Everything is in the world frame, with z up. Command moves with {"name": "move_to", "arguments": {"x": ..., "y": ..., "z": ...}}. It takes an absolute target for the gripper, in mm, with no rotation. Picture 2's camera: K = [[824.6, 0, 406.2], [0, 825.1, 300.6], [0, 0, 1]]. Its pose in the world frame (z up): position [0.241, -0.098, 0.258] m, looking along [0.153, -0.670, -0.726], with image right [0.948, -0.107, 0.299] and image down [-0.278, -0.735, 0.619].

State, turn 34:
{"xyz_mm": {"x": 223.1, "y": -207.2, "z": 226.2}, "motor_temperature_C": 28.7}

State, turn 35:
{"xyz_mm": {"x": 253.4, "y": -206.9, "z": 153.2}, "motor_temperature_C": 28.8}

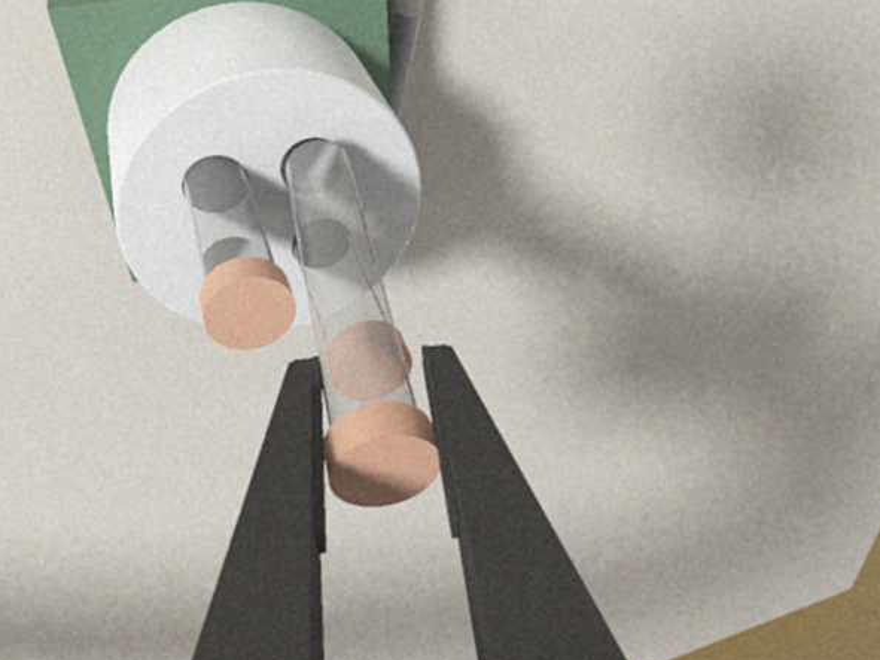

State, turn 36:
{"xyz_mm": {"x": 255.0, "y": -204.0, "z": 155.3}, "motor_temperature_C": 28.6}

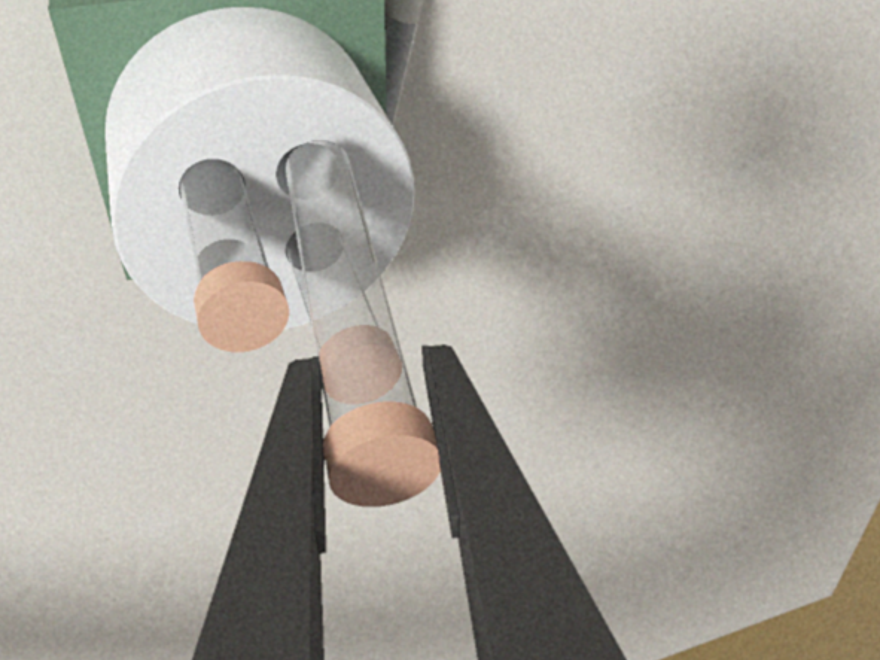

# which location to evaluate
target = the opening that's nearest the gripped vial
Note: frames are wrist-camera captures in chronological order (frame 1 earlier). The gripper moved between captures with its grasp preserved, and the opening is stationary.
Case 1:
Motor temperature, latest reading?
28.6 C
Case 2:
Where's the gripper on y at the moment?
-204.0 mm
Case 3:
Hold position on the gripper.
{"name": "move_to", "arguments": {"x": 255.0, "y": -204.0, "z": 155.3}}
